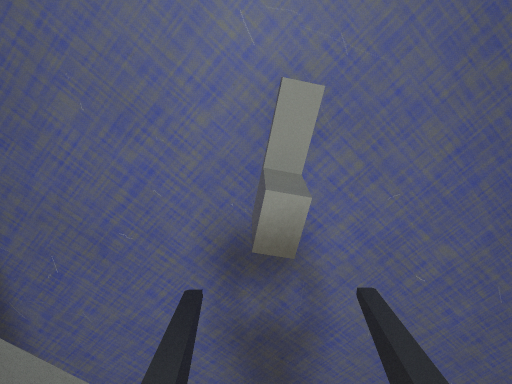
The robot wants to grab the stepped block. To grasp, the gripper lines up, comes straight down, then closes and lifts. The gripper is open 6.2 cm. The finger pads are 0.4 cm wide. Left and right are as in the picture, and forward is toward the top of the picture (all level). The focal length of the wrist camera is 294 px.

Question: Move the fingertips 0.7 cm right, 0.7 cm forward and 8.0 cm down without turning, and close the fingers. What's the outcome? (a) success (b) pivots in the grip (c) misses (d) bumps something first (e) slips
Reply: a

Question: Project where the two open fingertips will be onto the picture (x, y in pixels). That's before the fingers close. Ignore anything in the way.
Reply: (232, 197) and (328, 196)

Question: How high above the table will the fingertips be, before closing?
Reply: 3.0 cm

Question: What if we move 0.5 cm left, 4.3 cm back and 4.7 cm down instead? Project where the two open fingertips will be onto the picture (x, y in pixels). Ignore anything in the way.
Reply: (212, 294) and (314, 293)

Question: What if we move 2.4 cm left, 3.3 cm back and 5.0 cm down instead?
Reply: (180, 277) and (283, 276)

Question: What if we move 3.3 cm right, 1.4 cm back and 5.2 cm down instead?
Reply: (274, 247) and (380, 246)

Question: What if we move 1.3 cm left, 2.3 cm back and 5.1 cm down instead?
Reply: (197, 263) and (302, 262)
